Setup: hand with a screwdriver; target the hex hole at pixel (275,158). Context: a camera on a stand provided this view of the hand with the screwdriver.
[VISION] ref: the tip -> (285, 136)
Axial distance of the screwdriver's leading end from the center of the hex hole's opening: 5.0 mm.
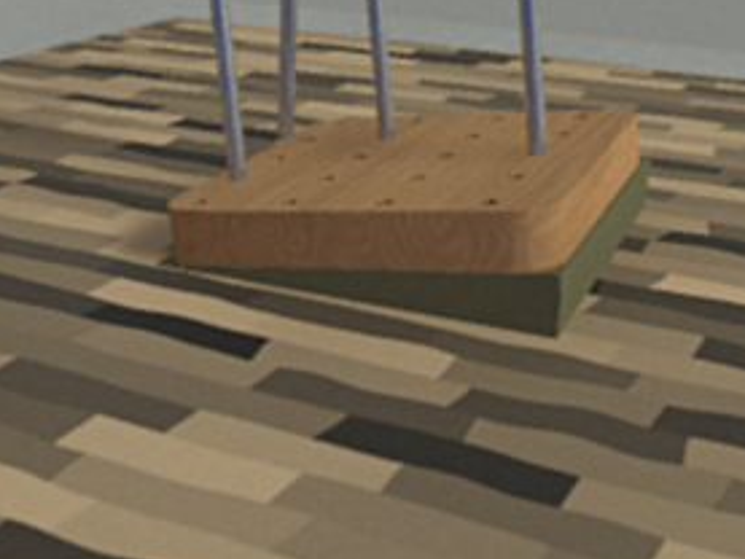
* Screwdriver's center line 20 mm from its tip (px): (287, 74)
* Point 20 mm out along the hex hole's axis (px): (269, 95)
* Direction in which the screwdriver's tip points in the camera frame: [0.00, 0.96, 0.28]
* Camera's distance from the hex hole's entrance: 43.0 cm
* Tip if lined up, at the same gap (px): (273, 142)
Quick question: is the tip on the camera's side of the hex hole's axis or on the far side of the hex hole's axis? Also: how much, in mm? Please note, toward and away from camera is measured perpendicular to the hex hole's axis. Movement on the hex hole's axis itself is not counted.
Can't tell exactly from this view: probably between 4.0 mm to the far side and 22.0 mm to the far side. I'd look again from closer, or from another side.
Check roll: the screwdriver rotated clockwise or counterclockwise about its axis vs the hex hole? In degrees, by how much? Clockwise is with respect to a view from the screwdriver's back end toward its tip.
Can't tell exactly from this view: somewhere between 49° clockwise and 24° counterclockwise. A closer look or another angle would help.
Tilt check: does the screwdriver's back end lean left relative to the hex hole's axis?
No
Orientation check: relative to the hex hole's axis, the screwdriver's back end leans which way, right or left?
Right
